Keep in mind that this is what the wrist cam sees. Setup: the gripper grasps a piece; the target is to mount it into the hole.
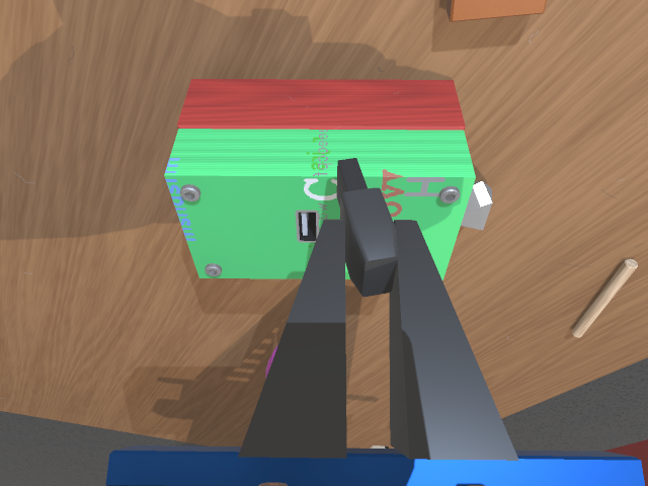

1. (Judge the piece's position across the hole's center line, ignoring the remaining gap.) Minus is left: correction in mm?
-9.6 mm

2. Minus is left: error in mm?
9.6 mm

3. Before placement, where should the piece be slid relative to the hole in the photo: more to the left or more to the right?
It should be slid more to the left.

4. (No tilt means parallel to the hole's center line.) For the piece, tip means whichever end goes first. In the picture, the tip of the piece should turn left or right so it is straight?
right

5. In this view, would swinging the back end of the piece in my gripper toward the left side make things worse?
No

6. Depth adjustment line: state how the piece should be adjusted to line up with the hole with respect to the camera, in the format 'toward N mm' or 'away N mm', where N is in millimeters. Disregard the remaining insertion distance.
away 23.6 mm

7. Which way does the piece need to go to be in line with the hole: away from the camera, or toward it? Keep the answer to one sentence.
It needs to go away from the camera.
